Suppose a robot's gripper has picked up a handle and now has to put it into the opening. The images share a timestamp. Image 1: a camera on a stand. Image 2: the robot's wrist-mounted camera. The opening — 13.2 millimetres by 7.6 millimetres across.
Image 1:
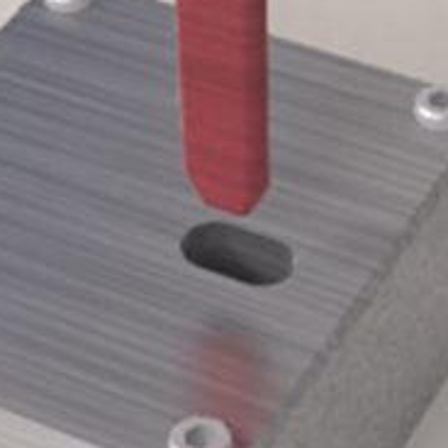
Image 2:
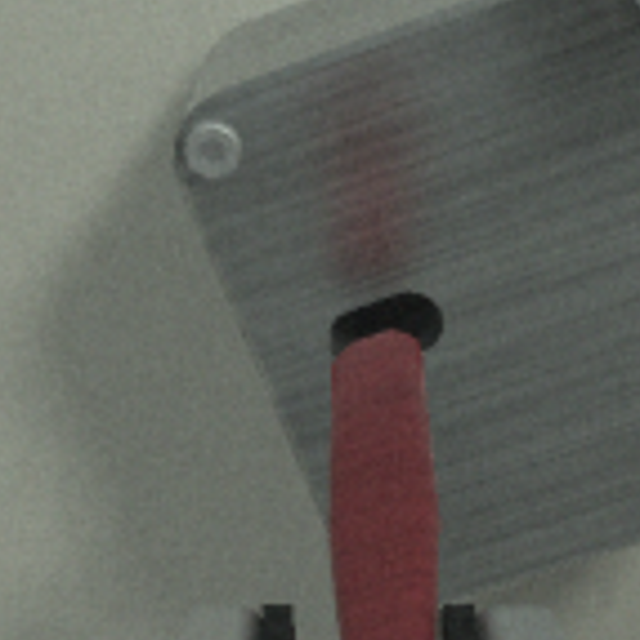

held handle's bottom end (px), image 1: x=227, y=204
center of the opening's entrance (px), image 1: x=238, y=253
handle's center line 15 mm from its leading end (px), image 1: x=223, y=92
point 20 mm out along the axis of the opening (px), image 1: x=234, y=111
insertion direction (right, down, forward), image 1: [0.05, 0.70, 0.72]
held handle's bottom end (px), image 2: x=375, y=345
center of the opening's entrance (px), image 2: x=385, y=331
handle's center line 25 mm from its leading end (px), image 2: x=380, y=451
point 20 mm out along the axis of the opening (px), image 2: x=389, y=407
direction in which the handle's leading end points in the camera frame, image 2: [0.00, -0.34, 0.94]
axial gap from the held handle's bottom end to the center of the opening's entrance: 9.5 mm
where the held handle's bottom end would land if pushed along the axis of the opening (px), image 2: x=374, y=312
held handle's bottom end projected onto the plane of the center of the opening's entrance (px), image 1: x=229, y=269
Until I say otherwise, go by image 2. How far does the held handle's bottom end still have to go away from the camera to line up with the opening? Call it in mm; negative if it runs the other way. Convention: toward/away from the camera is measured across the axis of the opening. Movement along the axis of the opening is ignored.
2.4
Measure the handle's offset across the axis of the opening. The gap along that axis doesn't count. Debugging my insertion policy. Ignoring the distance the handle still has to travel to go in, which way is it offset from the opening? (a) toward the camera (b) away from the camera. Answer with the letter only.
a
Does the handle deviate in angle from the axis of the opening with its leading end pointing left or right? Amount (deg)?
0°
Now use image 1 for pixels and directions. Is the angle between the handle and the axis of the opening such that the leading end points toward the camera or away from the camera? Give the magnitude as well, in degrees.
0°
